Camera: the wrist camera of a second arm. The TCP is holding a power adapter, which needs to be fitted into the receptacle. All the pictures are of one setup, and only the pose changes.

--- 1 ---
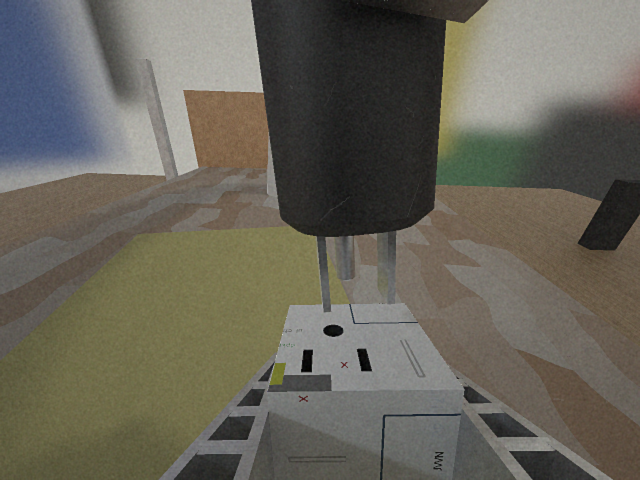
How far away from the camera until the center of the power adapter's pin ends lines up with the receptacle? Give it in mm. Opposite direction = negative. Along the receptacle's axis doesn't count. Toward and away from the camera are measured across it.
+0.2
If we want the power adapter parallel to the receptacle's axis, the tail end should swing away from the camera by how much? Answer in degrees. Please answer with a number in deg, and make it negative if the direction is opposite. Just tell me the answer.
+4.8
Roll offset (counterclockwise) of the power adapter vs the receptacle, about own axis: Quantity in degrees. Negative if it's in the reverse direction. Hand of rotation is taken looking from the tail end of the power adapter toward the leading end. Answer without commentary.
+5.1

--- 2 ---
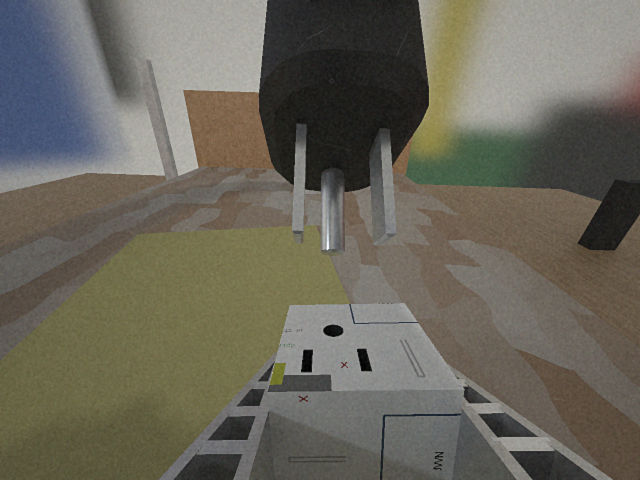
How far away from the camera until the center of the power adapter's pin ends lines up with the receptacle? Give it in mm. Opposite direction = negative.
+12.4
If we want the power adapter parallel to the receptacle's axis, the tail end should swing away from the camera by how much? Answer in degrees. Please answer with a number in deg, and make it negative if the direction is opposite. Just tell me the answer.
-27.3
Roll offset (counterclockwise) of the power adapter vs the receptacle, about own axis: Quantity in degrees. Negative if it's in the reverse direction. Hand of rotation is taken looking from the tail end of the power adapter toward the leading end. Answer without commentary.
+4.2

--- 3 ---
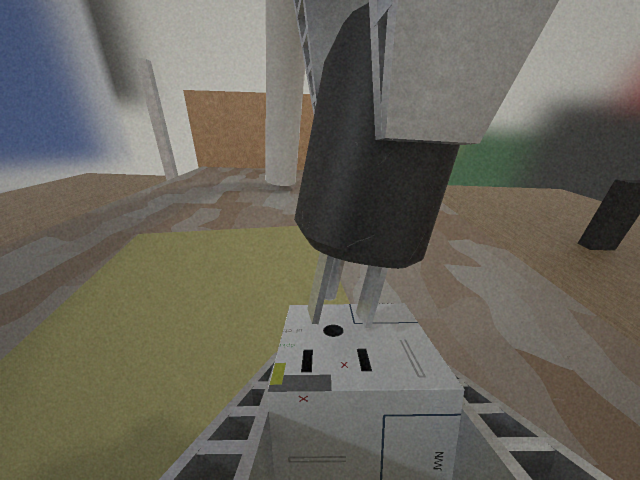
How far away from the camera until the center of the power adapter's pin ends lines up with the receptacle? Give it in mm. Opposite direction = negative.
-4.6
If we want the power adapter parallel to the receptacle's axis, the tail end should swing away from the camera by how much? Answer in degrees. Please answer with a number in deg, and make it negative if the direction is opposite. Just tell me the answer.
-1.3
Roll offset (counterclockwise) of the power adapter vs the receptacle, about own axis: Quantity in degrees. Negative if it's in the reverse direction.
+12.6

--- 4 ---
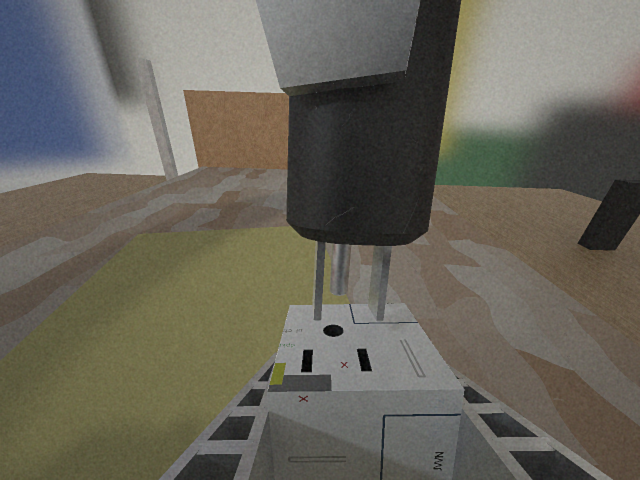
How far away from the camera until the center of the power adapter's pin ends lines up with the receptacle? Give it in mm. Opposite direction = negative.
-0.2
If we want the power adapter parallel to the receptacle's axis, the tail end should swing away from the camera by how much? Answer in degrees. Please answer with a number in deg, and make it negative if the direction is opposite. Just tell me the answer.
-2.1
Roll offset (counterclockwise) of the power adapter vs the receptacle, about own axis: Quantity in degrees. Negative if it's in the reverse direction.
+4.6

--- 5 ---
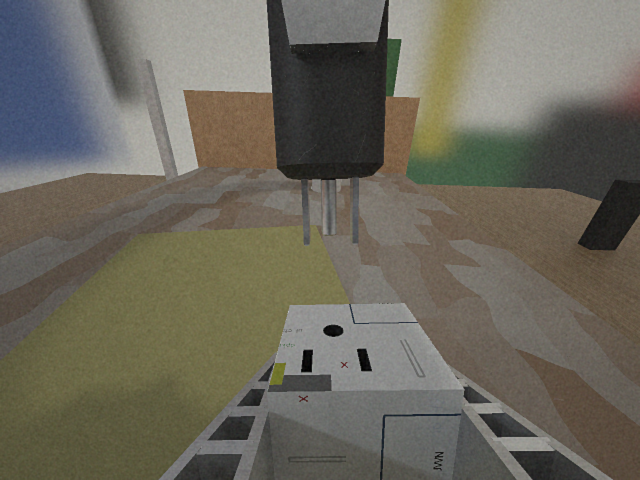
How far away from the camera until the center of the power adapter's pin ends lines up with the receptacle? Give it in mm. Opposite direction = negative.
-17.4
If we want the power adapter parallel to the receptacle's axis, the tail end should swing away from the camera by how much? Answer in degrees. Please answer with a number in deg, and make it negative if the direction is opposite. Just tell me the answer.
-0.6
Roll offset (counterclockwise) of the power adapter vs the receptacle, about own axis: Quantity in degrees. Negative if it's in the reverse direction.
0.0
